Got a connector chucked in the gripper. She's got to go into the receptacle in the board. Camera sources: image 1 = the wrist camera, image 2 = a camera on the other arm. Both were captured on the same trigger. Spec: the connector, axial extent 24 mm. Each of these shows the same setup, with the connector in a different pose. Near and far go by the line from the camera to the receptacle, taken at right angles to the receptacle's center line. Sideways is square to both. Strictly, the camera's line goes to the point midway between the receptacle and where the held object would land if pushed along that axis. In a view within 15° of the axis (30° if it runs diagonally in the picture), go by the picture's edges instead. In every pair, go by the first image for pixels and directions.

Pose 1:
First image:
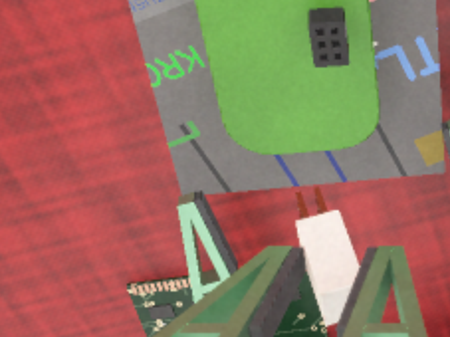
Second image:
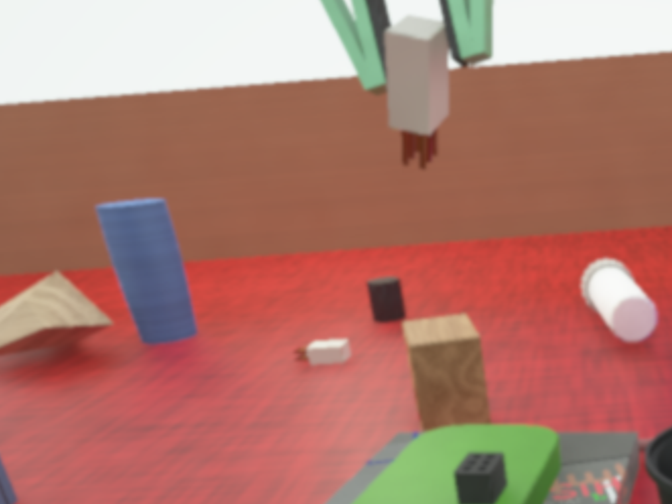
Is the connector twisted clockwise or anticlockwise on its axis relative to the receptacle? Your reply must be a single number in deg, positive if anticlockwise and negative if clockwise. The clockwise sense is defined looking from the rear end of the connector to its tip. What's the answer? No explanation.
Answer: 0
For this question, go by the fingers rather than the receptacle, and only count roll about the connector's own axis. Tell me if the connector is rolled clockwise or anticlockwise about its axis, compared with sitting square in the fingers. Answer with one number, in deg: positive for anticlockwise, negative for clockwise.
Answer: -7

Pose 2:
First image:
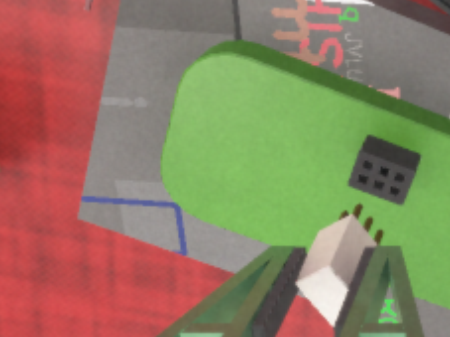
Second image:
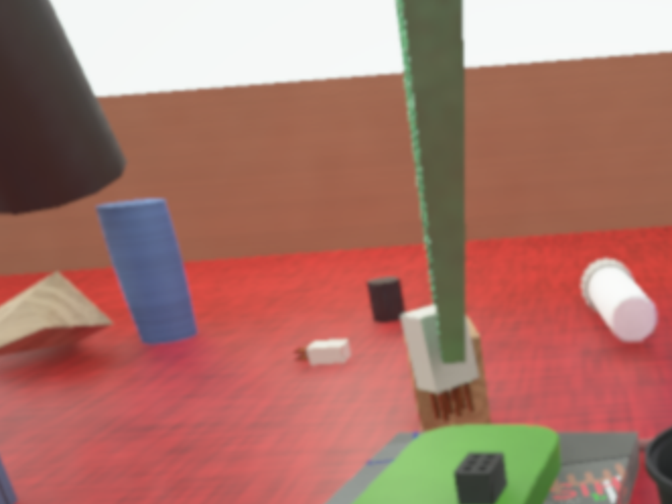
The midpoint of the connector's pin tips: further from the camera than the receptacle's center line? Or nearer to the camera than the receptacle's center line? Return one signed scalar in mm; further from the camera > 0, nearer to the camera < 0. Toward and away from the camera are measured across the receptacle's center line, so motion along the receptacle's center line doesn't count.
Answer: 4
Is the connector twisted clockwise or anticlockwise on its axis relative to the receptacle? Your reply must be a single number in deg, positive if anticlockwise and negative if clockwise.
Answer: -37
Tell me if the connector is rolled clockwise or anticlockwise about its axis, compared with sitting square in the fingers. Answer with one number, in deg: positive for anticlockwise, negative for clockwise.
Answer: 31

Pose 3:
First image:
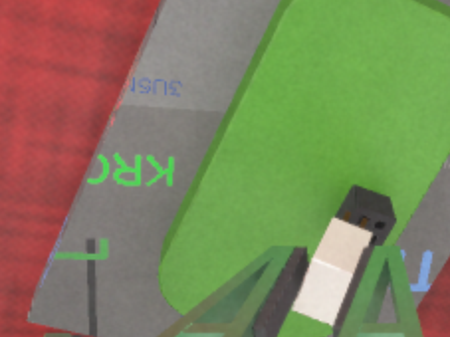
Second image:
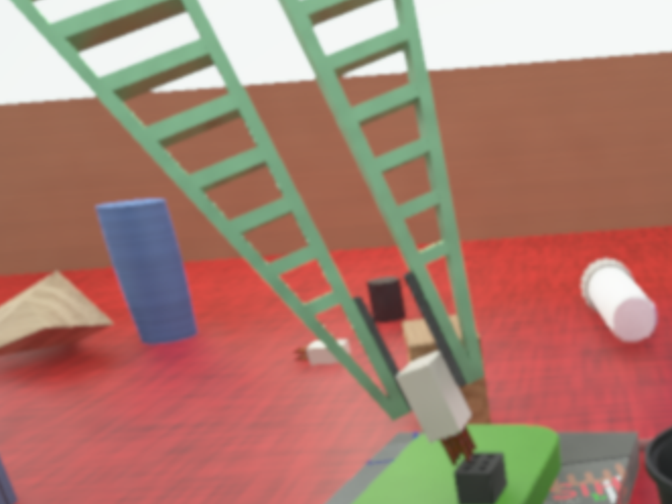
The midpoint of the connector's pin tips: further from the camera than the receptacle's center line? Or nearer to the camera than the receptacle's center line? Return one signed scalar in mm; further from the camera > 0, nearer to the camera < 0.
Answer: -3
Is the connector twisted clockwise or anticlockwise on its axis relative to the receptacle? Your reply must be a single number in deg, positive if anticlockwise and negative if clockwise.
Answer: 6
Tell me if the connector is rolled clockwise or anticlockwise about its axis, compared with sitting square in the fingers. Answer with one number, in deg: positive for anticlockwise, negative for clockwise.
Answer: -25
